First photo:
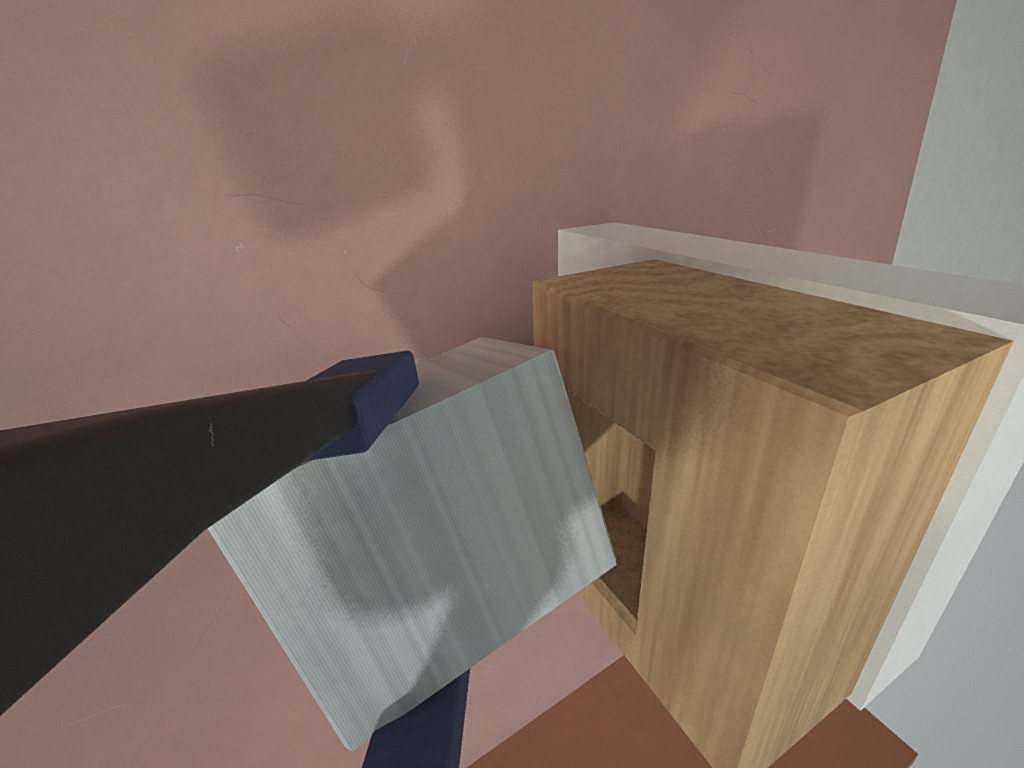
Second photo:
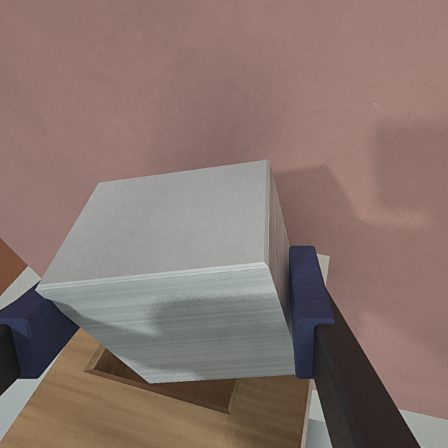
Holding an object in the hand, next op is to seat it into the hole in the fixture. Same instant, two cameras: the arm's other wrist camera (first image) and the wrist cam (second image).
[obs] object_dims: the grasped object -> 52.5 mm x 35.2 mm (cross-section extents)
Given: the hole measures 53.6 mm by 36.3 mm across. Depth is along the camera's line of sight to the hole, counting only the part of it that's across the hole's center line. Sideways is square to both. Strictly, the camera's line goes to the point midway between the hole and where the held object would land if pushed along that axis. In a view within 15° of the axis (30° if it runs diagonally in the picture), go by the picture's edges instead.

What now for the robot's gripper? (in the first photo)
Swing the object's rear end 8 deg toward the top of the picture and 5 deg toward the viewer, pivoting on its leading end. Roll it 13 deg clockwise, as seen from its rear end. Move the object 0.0181 m toward the bottom of the picture and 0.0118 m away from the viewer. Then slide it straight in.

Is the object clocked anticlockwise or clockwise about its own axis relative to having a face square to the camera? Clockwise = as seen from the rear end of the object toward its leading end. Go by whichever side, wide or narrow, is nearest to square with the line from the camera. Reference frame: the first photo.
Clockwise
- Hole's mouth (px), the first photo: (591, 502)
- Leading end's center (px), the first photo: (547, 441)
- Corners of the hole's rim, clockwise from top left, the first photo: (554, 387), (648, 453), (631, 623), (555, 535)
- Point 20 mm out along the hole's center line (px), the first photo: (526, 531)
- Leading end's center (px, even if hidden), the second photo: (230, 326)
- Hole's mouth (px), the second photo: (178, 335)
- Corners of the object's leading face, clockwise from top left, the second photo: (175, 291), (295, 280), (300, 372), (153, 381)
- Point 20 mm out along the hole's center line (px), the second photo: (168, 312)
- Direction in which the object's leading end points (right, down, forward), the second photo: [0.17, 0.74, 0.64]
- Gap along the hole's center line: 0.0113 m
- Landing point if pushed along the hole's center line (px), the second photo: (232, 339)
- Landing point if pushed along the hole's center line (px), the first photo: (585, 428)
